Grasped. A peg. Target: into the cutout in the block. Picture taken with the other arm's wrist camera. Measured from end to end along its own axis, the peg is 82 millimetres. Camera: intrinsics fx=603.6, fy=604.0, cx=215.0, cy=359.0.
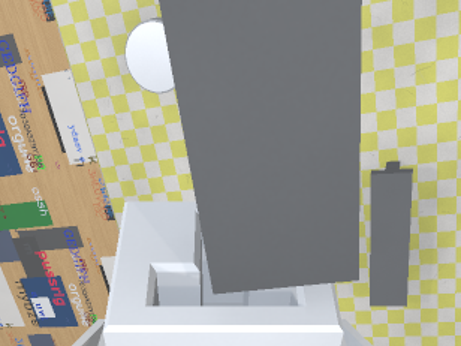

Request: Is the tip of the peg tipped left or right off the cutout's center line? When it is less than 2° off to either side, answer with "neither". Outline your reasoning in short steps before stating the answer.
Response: Tip at [282, 248]
30 mm back along its center line: [265, 52]
If it were straight, that would be at [301, 61]
The difference has a component of 36.7 px left
At about 7.77 px/mm, that's 36.7 / 7.77 = 4.7 mm
Its tail end leans asin(4.7 / 30) = 9° that way, so its tip points right
So: right

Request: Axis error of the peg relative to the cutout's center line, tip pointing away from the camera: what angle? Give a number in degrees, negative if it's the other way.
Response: -7
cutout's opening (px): [224, 254]
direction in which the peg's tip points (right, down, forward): [0.15, 0.74, 0.66]
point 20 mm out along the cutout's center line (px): [226, 144]
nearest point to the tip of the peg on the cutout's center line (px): [225, 244]
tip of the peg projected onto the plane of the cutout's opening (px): [281, 258]
